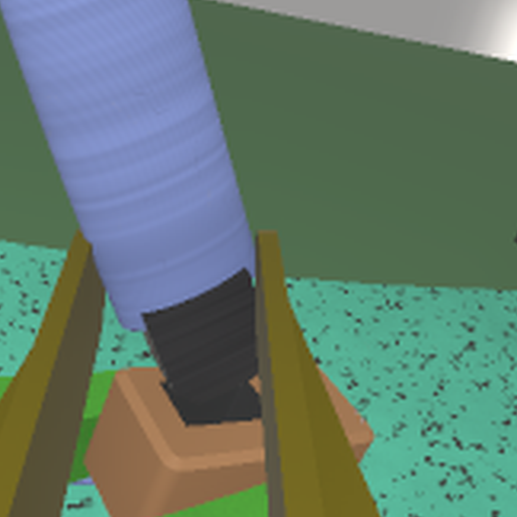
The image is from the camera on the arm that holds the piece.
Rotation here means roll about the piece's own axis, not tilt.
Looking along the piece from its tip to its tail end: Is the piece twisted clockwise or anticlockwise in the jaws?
Clockwise
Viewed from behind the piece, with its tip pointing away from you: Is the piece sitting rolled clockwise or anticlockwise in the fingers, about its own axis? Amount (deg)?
Anticlockwise, 24°
